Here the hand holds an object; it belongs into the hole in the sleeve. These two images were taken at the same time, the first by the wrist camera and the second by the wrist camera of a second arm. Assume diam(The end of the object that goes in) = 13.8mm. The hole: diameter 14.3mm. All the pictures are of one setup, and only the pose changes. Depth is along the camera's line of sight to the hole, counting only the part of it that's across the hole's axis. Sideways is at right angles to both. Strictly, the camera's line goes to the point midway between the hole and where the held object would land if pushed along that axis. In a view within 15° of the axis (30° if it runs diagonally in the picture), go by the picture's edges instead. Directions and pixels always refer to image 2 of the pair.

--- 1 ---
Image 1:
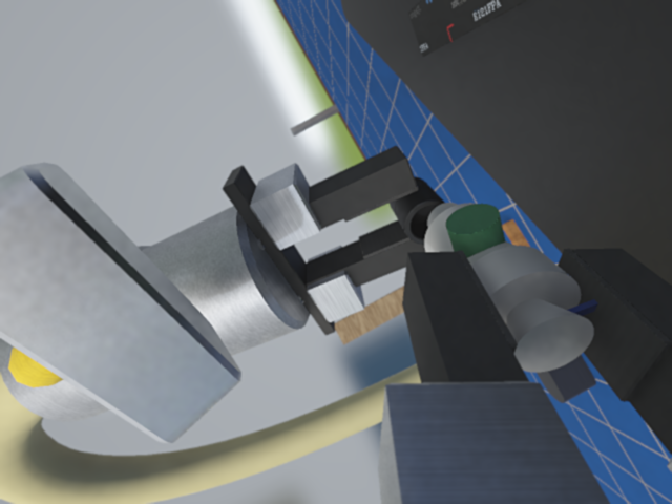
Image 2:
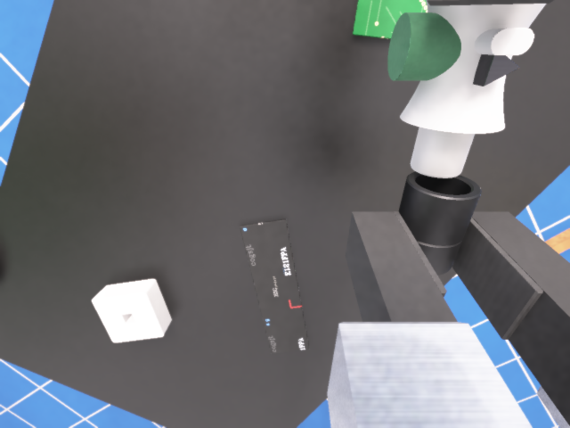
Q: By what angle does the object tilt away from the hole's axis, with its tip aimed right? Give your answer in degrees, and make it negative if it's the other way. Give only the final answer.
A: 0.0

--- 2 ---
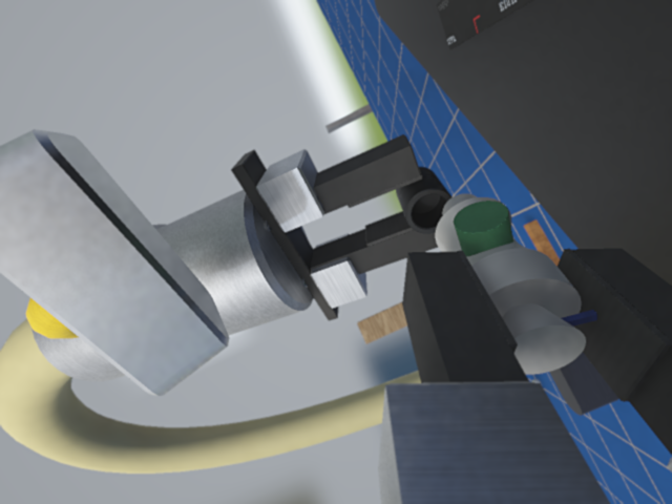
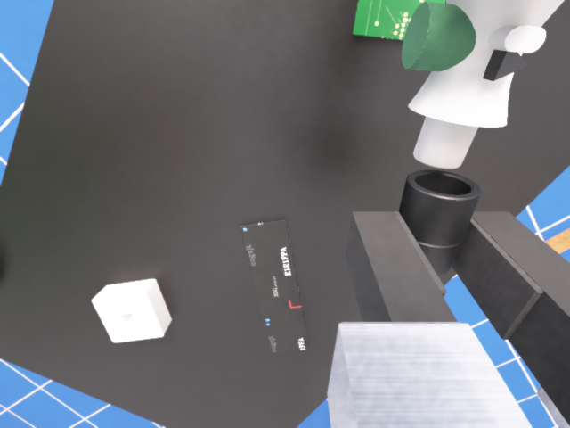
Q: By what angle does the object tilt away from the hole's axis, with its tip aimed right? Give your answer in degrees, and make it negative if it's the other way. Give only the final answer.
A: -5.1

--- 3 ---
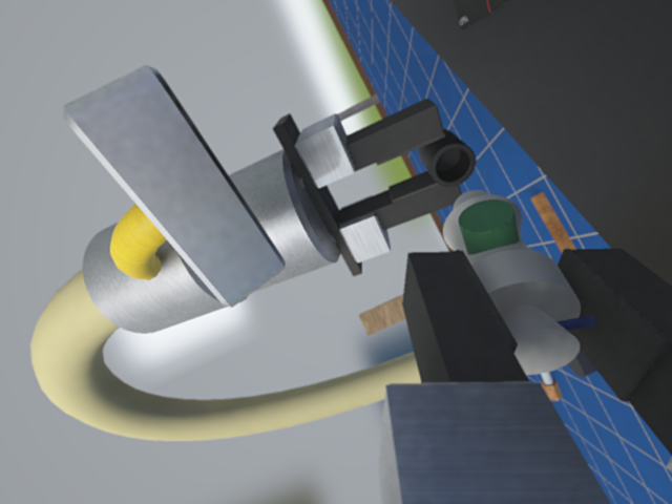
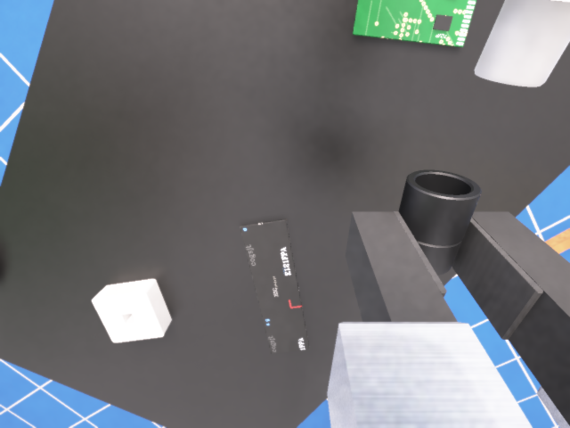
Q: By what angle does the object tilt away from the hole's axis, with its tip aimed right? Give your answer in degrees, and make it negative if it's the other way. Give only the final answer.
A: -7.3

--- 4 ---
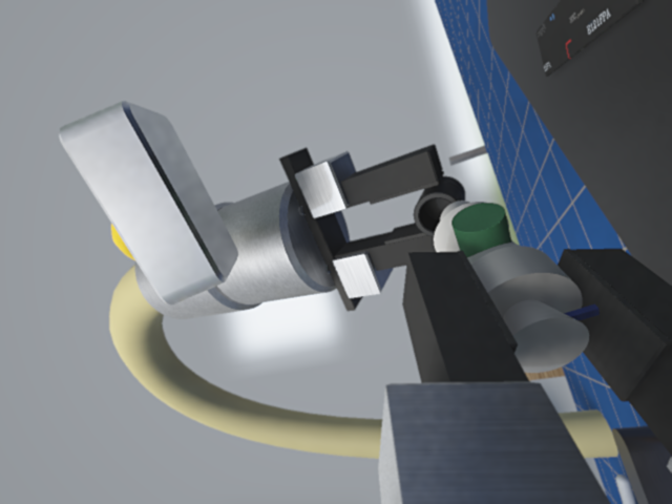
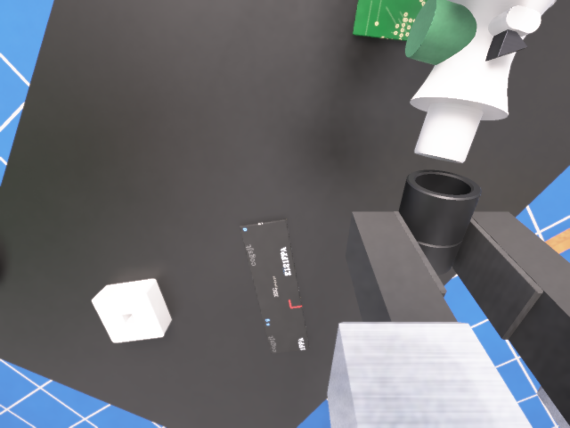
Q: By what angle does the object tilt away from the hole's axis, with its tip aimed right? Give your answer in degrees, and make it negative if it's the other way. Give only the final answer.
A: -3.0

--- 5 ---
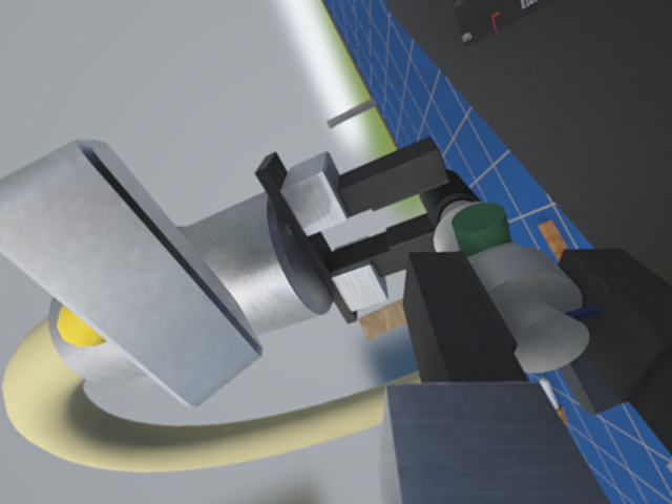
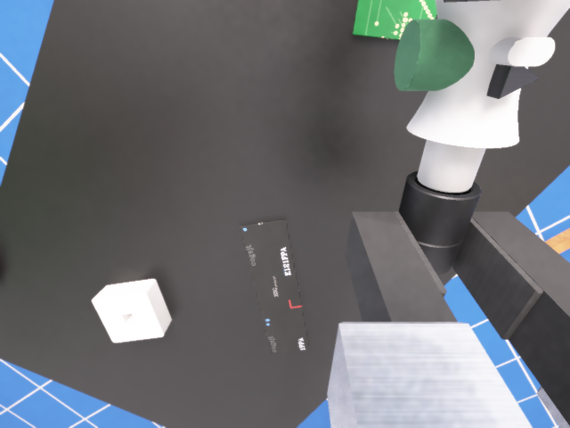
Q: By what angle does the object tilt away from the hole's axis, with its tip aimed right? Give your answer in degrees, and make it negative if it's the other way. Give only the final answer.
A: 0.0
